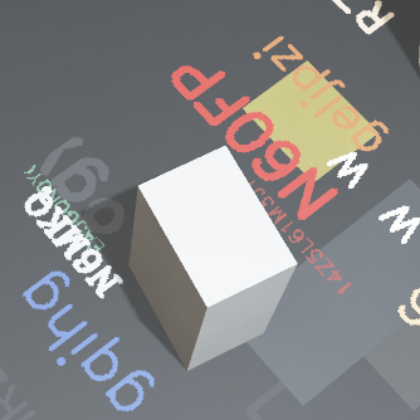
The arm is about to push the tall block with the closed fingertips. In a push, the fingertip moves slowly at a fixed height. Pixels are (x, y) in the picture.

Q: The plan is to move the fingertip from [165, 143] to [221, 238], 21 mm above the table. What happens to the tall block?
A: It slides, and turns clockwise by about 35° (seen from above).

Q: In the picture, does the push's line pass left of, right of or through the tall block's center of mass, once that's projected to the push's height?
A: Right of it

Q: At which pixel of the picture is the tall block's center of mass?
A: [205, 264]

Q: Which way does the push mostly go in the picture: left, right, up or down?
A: down
